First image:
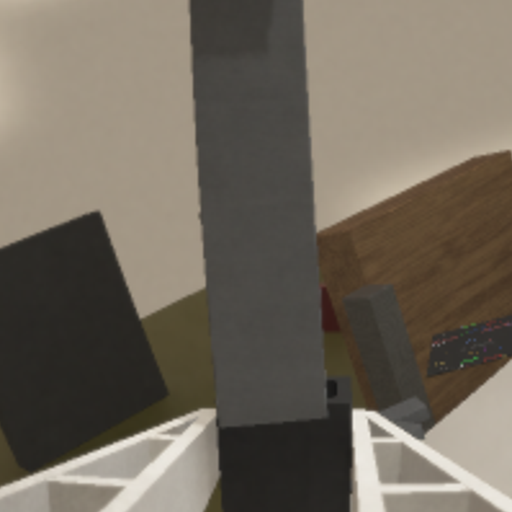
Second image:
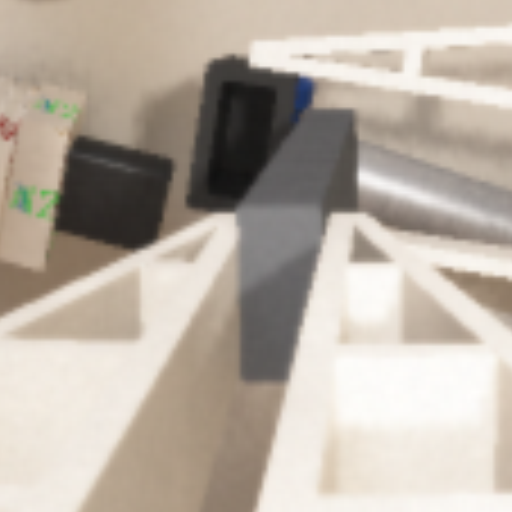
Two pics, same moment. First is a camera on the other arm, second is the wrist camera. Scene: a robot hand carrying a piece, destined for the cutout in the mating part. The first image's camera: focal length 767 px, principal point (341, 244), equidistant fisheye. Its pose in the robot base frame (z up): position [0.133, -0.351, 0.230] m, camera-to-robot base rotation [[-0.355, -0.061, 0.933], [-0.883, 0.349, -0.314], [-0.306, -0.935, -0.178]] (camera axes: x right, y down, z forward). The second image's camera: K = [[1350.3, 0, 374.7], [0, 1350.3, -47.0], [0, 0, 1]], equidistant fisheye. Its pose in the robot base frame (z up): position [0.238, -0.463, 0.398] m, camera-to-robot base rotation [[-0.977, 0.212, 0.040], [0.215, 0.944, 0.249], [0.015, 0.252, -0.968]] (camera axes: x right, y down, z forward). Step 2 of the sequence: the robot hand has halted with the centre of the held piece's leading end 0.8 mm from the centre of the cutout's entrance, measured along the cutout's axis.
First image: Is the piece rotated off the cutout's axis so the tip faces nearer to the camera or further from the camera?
nearer
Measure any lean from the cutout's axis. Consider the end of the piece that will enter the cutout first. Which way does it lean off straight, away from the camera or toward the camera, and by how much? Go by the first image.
Toward the camera, 4°
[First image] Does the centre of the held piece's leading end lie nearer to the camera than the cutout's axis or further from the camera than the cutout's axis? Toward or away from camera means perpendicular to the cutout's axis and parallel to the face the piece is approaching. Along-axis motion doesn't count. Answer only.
nearer
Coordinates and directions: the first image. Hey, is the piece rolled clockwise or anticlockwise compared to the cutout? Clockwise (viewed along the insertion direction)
anticlockwise
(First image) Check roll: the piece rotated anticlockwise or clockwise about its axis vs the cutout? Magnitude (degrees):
9° anticlockwise
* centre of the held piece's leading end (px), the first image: (272, 415)
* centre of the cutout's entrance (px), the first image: (285, 388)
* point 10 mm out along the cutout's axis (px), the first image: (284, 341)
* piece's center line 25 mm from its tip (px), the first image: (261, 278)
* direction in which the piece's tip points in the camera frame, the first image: [0.06, 0.99, 0.10]
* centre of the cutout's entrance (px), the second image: (240, 141)
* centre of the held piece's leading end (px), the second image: (331, 163)
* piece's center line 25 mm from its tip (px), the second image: (322, 187)
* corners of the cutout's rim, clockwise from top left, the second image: (221, 79), (277, 88), (260, 203), (204, 194)
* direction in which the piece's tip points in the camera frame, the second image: [0.03, 0.01, 1.00]
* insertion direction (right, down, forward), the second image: [-0.04, 0.06, 1.00]
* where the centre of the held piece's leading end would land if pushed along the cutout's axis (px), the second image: (331, 163)
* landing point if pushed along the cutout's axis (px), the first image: (272, 419)
